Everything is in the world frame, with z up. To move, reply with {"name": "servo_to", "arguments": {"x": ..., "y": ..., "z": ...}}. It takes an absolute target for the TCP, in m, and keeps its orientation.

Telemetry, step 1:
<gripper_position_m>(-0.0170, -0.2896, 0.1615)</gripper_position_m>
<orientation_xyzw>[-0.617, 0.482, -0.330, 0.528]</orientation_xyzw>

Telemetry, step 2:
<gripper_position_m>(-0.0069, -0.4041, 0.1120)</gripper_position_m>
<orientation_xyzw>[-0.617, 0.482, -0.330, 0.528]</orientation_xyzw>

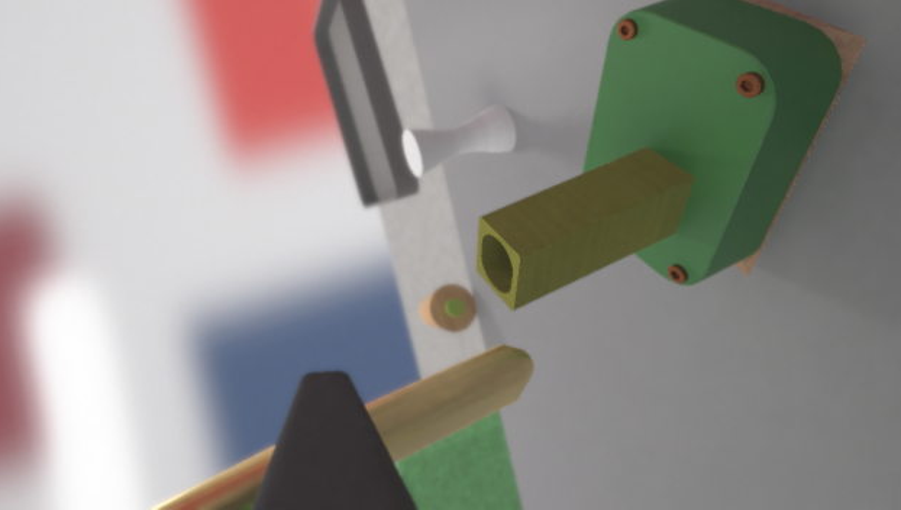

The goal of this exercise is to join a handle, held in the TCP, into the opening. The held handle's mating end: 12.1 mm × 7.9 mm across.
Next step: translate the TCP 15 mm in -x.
{"name": "servo_to", "arguments": {"x": -0.0219, "y": -0.4041, "z": 0.1120}}

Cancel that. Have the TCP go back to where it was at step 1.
{"name": "servo_to", "arguments": {"x": -0.0170, "y": -0.2896, "z": 0.1615}}
